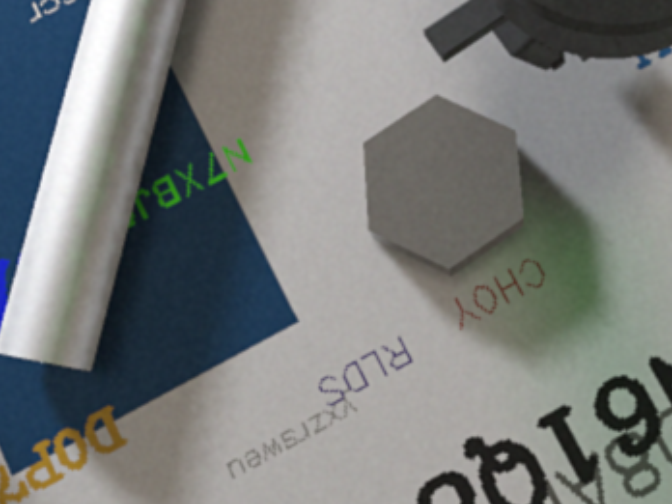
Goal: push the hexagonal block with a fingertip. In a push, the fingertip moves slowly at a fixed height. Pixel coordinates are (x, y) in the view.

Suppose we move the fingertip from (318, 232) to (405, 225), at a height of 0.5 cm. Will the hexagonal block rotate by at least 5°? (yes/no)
yes
